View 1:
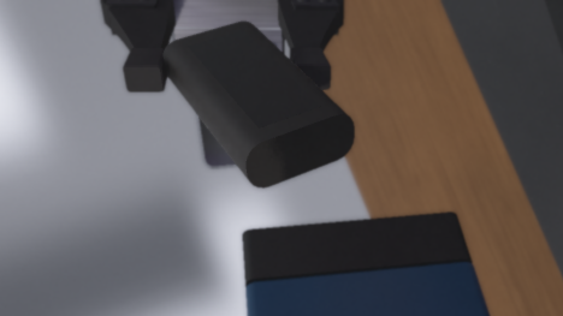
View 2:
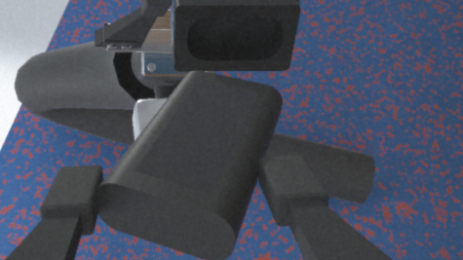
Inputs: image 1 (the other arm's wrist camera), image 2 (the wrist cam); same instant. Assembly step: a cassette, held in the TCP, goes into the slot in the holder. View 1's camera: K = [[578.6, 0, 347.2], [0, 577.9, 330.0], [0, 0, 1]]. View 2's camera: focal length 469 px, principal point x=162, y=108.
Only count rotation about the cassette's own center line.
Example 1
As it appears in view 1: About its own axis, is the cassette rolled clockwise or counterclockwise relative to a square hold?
Counterclockwise
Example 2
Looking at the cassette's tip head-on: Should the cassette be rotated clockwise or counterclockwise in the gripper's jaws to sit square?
Clockwise
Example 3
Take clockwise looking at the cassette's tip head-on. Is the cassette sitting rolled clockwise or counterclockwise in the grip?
Counterclockwise
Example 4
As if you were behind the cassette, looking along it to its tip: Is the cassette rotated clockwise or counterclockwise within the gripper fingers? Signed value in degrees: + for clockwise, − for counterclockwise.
5
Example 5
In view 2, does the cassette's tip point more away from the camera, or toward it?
Away
